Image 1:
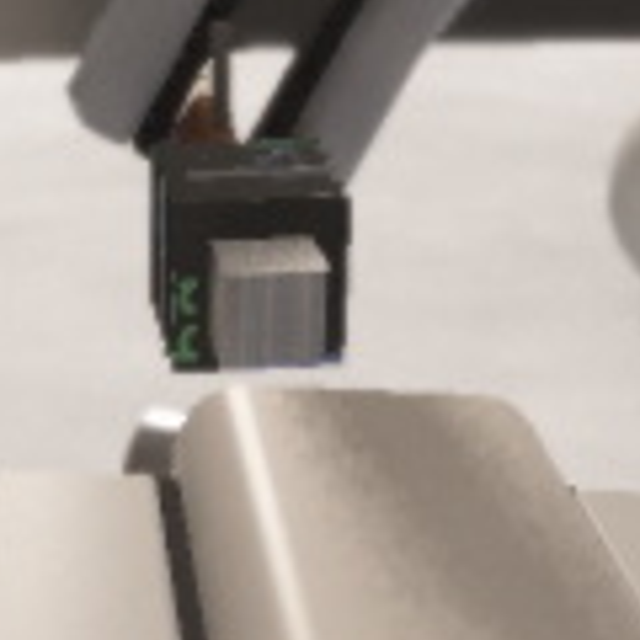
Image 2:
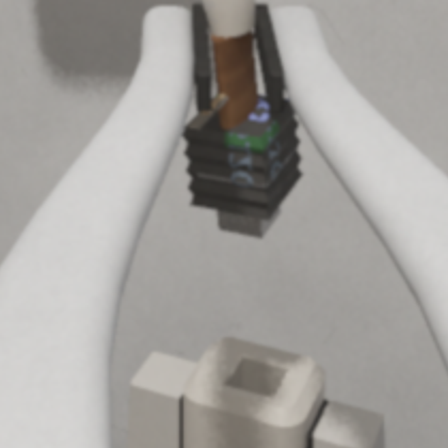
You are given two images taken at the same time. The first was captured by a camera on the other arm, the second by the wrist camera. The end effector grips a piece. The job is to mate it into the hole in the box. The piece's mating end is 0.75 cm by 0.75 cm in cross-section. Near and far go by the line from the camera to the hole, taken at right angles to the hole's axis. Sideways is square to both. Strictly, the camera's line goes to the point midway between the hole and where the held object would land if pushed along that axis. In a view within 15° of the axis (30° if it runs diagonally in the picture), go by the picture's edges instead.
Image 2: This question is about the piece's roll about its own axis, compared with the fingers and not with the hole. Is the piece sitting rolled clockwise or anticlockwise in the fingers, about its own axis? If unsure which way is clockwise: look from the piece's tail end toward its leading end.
Clockwise
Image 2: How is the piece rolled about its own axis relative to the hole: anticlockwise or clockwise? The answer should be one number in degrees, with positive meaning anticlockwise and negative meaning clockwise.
-4
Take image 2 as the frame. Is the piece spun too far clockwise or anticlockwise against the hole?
clockwise
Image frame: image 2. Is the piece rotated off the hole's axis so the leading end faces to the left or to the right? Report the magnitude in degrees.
Right, 6°
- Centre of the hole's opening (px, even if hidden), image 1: [357, 504]
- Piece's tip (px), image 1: [275, 320]
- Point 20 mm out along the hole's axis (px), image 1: [310, 374]
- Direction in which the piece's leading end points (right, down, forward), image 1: [0.11, 0.50, -0.86]
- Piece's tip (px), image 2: [250, 222]
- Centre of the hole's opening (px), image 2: [257, 375]
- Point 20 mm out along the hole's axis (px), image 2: [259, 267]
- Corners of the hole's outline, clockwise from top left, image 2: [242, 355], [288, 367], [272, 397], [225, 383]
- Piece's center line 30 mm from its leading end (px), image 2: [233, 47]
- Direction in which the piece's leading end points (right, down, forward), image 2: [0.10, 0.94, 0.32]
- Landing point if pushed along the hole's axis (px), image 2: [247, 376]
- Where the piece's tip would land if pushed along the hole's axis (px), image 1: [334, 490]
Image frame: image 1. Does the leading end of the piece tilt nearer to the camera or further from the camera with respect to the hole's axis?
Further
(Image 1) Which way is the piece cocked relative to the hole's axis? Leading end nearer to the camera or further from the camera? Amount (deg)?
Further, 6°
